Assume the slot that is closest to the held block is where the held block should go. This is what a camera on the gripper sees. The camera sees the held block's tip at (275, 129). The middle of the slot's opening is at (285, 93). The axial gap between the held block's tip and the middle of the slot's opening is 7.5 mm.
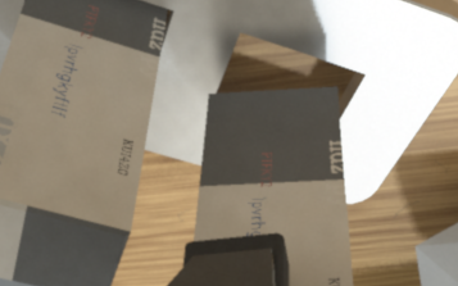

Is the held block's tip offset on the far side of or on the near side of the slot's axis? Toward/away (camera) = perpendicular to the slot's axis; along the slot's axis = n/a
Far side

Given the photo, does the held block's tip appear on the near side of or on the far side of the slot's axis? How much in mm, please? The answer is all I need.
Far side, 0.7 mm

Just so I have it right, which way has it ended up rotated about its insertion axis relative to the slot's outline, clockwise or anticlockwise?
Anticlockwise

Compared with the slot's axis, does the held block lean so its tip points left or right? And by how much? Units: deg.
Left, 1°

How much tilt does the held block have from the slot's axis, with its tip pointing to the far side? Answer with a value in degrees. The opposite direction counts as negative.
6

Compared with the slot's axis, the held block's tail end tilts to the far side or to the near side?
Near side

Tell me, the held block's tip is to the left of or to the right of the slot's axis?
Left

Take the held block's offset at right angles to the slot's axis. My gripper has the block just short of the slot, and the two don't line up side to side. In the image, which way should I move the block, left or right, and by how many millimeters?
Right, 1.3 mm

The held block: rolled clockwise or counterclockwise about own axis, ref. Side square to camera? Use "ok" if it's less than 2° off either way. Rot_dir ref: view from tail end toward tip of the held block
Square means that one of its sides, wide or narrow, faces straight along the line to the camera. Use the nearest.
Counterclockwise

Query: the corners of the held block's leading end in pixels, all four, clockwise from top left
(212, 94), (334, 87), (334, 161), (222, 166)

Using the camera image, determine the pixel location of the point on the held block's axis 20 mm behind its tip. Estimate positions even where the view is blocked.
(275, 217)

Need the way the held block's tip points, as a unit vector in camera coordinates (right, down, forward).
[0.02, -0.74, 0.67]

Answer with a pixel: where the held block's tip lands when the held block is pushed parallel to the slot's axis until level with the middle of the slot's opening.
(276, 97)

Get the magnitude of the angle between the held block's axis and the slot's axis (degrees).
6°
